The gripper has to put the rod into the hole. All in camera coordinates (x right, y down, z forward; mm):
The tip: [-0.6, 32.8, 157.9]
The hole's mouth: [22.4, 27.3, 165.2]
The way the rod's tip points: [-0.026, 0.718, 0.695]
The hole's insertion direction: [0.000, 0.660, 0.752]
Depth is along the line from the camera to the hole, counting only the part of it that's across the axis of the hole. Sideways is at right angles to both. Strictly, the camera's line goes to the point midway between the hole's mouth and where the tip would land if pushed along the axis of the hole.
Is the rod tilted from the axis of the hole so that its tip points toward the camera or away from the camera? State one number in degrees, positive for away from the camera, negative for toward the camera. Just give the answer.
-5
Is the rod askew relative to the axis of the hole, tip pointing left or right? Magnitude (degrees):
left, 1°
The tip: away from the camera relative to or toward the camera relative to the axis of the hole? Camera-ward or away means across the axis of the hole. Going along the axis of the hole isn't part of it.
toward
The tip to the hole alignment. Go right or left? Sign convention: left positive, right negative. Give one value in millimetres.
-21.6
